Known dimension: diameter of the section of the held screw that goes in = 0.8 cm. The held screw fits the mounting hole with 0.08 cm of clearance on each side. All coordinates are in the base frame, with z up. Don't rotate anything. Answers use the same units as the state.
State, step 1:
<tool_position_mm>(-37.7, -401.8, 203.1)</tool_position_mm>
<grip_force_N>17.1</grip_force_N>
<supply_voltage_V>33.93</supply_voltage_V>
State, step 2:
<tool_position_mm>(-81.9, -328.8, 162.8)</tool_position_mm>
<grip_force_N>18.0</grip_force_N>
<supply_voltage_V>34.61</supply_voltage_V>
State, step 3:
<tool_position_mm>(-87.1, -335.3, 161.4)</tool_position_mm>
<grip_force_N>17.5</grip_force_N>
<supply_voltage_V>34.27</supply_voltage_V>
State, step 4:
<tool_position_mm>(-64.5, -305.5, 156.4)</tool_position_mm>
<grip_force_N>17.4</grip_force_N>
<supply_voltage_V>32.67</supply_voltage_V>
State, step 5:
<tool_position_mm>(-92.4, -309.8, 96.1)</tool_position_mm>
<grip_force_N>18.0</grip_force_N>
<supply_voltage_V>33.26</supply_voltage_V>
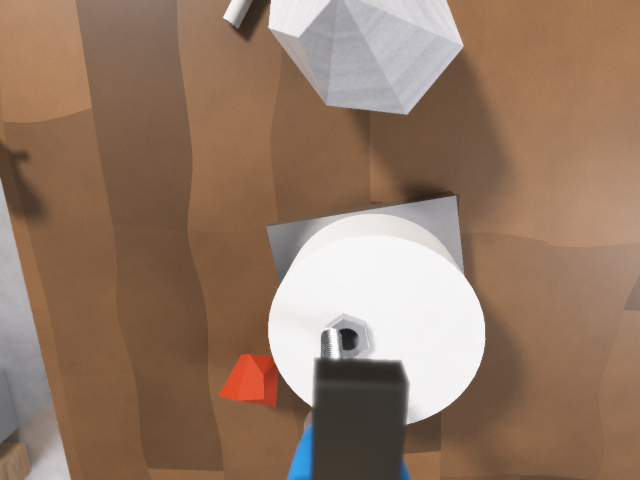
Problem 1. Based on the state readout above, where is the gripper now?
(-92.4, -309.8, 96.1)
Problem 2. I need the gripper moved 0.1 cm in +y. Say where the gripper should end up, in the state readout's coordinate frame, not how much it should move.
(-92.4, -308.8, 96.1)
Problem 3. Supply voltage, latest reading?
33.26 V
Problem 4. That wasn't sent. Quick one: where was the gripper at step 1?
(-37.7, -401.8, 203.1)
